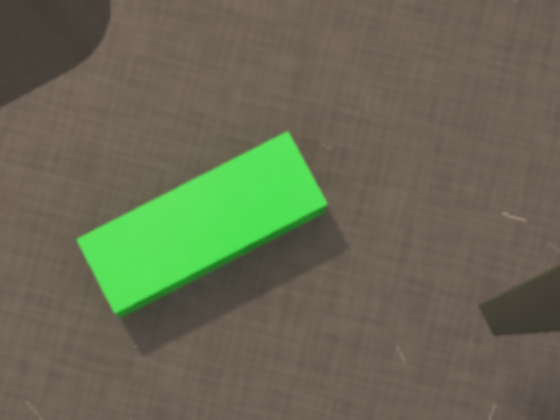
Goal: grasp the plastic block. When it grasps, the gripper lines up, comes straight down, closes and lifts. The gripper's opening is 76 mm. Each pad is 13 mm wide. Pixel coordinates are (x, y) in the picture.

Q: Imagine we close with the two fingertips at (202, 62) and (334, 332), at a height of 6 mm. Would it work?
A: Yes
